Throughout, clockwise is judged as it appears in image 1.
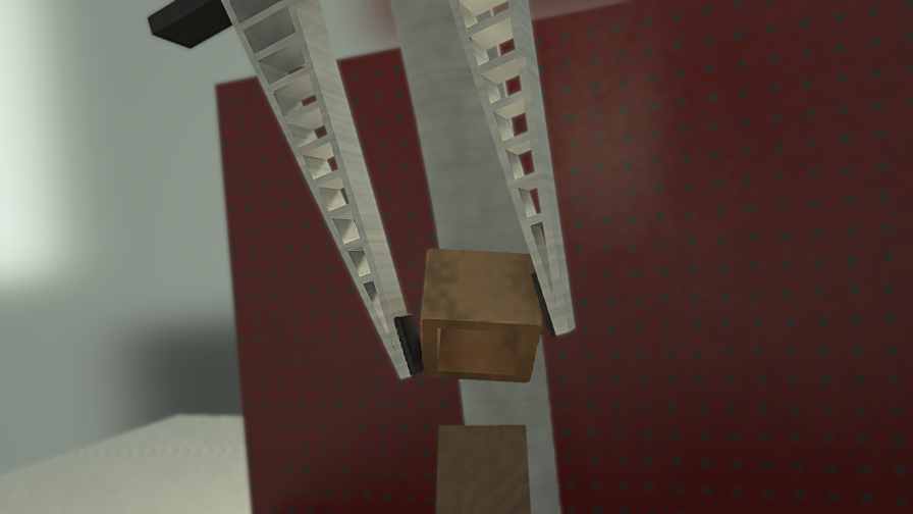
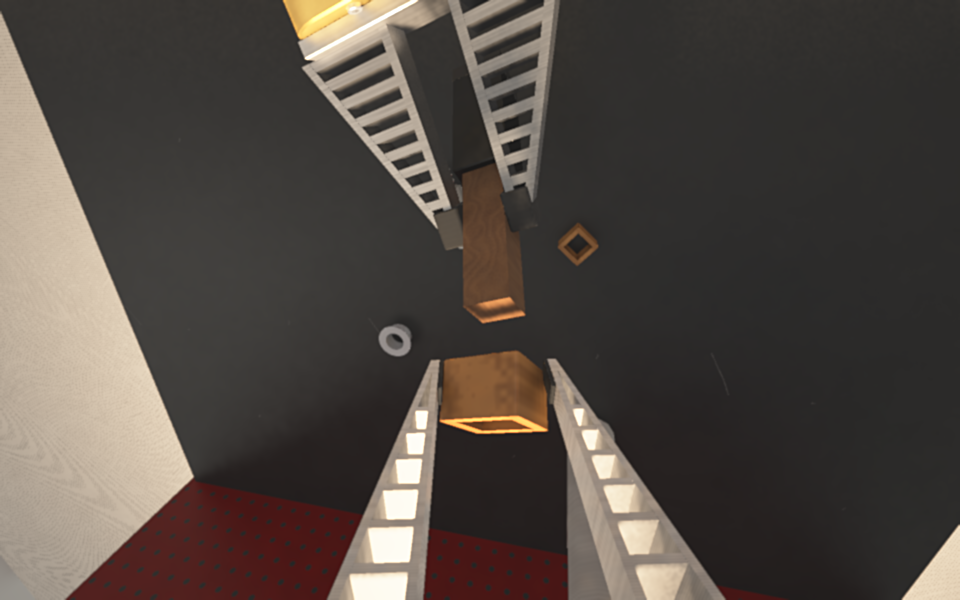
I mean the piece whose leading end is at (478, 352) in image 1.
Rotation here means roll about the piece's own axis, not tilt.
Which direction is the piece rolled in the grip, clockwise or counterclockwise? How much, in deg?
clockwise, 29°
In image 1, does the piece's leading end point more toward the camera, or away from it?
toward
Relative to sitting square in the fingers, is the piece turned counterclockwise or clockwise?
clockwise
